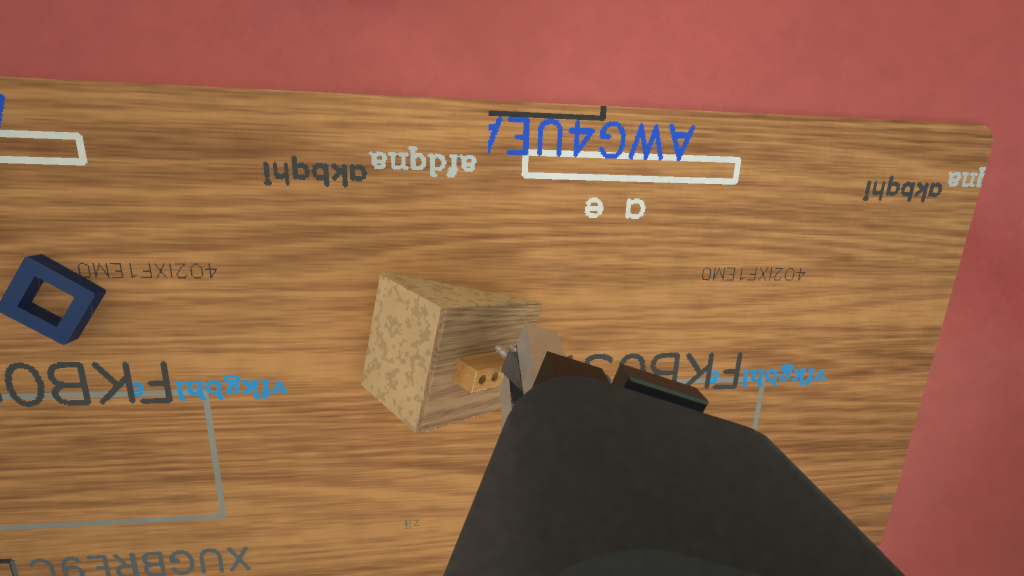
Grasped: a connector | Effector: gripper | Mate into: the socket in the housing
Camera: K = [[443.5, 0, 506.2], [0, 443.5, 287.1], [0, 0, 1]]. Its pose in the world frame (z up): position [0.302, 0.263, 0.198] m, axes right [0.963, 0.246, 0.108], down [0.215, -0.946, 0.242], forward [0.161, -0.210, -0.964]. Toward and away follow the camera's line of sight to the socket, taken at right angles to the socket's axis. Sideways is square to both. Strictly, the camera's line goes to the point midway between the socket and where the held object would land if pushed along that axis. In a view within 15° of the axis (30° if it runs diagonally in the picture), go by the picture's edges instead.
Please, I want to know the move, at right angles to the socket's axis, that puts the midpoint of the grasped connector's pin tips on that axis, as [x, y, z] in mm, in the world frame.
[-1.4, -15.1, 1.5]
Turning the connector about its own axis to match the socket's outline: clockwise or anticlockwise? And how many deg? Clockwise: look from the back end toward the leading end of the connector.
anticlockwise, 3°
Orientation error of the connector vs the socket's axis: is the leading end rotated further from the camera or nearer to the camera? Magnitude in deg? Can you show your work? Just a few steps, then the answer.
Leading end at [511, 347]
10 mm back along its center line: [525, 359]
If it were straight, that would be at [529, 357]
The difference has a component of 1.1 px nearer to the camera
At about 1.3 px/mm, that's 1.1 / 1.3 = 0.8 mm
Its back end leans asin(0.8 / 10) = 5° that way, so its leading end points further from the camera
Answer: further, 5°
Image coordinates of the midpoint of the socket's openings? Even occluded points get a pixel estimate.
[495, 377]
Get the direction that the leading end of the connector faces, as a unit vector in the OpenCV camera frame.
[-0.57, -0.41, 0.71]
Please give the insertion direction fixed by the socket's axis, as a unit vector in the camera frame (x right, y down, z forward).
[-0.71, -0.31, 0.63]
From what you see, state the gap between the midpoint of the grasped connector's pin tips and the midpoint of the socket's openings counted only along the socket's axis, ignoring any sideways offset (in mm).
3.0 mm
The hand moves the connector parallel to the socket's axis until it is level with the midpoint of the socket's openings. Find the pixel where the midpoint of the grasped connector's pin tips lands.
[506, 345]
